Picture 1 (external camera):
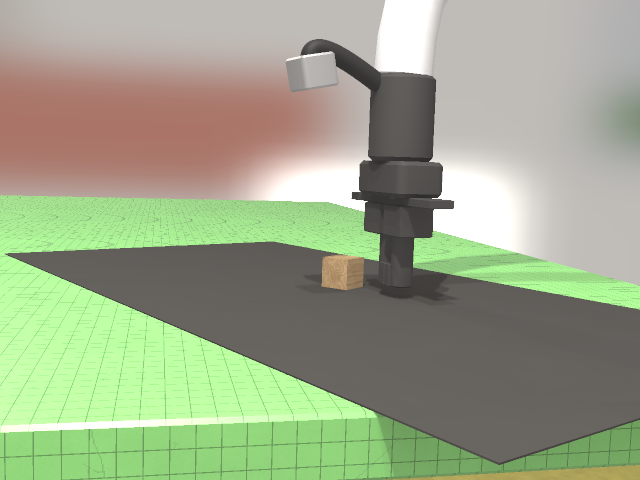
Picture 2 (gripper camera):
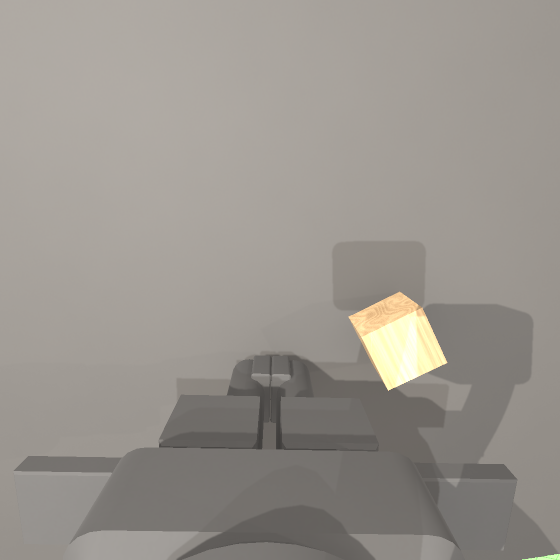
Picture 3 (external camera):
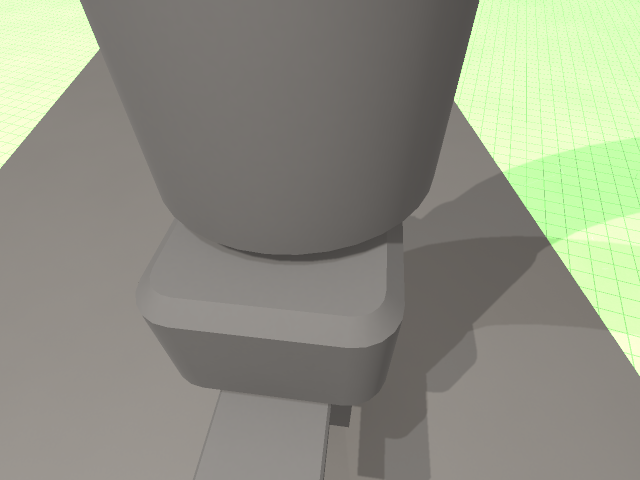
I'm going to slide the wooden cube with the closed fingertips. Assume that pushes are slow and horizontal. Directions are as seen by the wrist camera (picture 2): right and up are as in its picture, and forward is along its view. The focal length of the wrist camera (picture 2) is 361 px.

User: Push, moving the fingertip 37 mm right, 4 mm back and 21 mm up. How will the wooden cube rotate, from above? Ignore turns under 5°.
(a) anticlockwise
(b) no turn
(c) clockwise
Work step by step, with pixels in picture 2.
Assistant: The push goes from (271, 377) to (363, 328).
In picture 2, it goes mostly right.
The center of mass is at (394, 338). Projected to the push's height, it's at (391, 335).
The push's line passes above the center of mass.
Pushing right, above the center of mass, turns it clockwise.
Answer: c

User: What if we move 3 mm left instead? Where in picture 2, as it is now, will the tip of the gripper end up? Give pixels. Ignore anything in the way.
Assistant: (264, 377)

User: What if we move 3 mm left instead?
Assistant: (264, 377)

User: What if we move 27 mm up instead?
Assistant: (271, 313)
